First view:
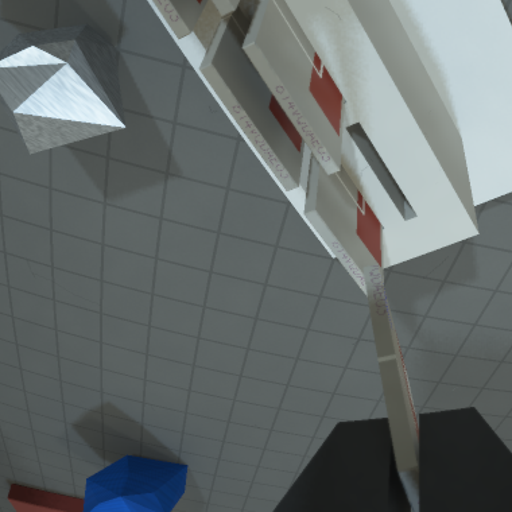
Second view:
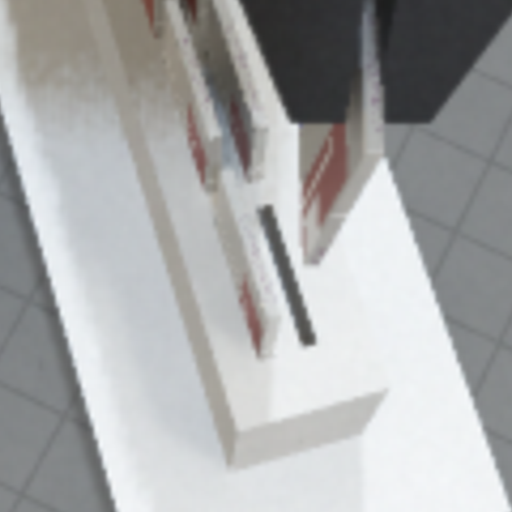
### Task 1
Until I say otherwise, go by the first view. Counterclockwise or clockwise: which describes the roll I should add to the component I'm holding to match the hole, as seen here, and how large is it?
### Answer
Counterclockwise, 16°.

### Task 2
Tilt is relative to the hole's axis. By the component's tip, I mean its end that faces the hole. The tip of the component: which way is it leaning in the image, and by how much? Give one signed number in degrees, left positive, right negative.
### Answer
7°

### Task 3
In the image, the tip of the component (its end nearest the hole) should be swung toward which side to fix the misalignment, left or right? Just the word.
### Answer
right

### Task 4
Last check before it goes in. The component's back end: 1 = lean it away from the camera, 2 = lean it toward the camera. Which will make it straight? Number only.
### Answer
1

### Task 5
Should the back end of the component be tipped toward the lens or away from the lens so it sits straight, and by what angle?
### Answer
Away from the lens, 3°

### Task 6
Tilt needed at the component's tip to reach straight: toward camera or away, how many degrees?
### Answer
Toward, 3°
